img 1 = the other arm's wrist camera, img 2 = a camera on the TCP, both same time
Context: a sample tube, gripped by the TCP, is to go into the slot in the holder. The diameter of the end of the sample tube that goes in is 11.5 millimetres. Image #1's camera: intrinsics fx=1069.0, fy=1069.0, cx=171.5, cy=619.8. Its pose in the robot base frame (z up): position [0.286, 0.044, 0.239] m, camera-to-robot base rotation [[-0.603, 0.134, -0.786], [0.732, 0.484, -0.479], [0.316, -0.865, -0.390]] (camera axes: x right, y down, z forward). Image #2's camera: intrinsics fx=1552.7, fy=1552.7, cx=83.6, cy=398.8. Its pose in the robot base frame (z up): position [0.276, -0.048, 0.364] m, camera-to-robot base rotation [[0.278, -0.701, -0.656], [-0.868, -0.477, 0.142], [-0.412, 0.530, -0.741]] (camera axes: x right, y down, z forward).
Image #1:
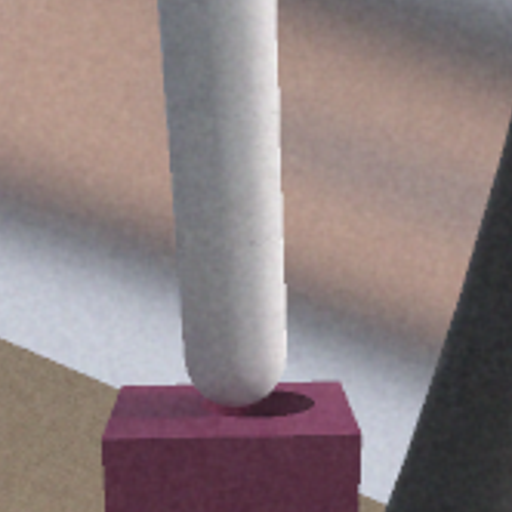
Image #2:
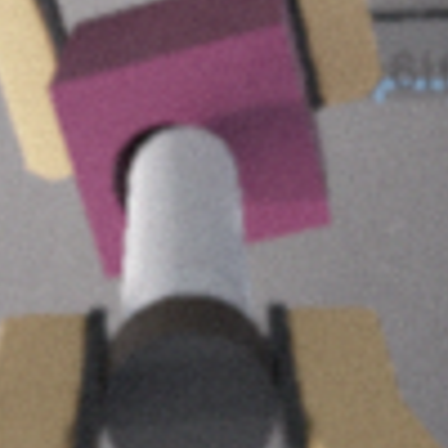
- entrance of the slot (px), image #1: (257, 403)
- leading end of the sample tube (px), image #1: (237, 404)
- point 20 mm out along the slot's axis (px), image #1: (257, 218)
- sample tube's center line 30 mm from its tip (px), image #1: (222, 114)
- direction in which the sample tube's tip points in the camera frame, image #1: [0.08, 0.91, 0.41]
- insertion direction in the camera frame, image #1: [0.03, 0.90, 0.43]
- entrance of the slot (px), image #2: (168, 178)
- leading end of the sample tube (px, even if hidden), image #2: (184, 164)
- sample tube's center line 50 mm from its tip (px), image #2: (188, 354)
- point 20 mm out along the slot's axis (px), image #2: (158, 242)
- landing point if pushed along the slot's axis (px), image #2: (184, 163)
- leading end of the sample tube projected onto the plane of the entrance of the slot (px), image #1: (237, 406)

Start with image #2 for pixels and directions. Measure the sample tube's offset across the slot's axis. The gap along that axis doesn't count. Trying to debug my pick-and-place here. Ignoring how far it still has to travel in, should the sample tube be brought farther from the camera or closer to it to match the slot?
Farther

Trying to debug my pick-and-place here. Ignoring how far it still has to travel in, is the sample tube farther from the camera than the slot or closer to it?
Closer

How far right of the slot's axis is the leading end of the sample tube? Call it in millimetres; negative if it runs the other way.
1.6

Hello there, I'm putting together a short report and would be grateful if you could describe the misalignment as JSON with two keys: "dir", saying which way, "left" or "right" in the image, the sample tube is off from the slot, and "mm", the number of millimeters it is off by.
{"dir": "right", "mm": 1.6}

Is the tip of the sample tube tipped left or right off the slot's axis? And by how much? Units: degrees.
left, 3°

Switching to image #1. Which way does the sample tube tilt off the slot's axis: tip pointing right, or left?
right
